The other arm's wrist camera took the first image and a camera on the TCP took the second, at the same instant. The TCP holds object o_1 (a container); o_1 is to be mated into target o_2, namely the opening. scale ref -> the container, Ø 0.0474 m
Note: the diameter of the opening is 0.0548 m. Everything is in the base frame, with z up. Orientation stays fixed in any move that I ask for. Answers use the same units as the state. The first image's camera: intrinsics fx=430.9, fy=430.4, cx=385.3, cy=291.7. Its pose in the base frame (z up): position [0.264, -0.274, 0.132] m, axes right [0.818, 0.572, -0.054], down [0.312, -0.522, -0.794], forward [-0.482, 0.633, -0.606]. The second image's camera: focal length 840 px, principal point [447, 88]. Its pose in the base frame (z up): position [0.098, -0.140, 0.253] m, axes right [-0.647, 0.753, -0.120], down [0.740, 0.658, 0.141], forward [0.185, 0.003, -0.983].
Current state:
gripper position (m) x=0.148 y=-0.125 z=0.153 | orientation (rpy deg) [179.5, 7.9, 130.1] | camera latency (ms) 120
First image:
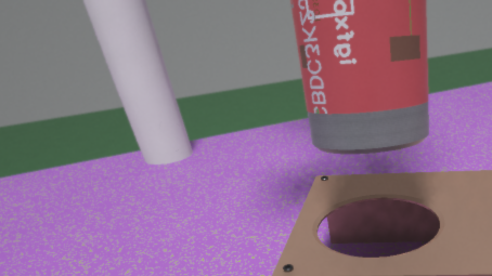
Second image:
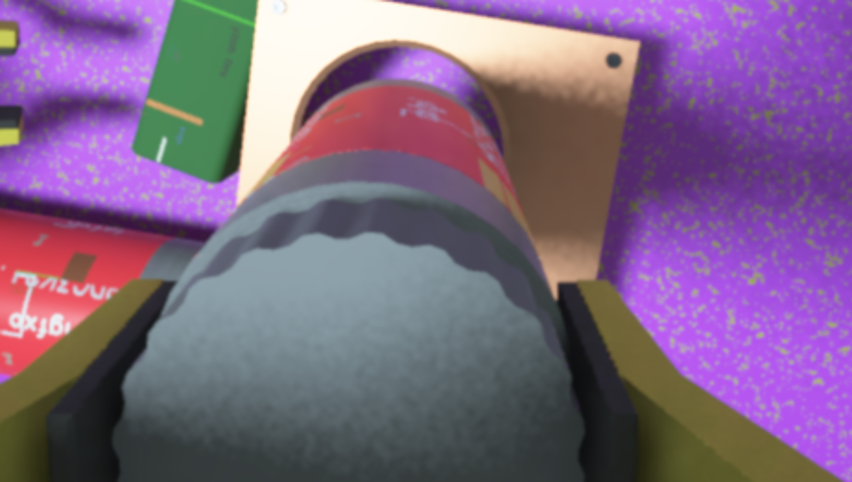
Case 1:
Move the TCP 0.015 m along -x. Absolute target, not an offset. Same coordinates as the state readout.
x=0.133 y=-0.125 z=0.153
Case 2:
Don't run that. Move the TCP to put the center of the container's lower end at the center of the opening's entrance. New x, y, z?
x=0.152 y=-0.129 z=0.119
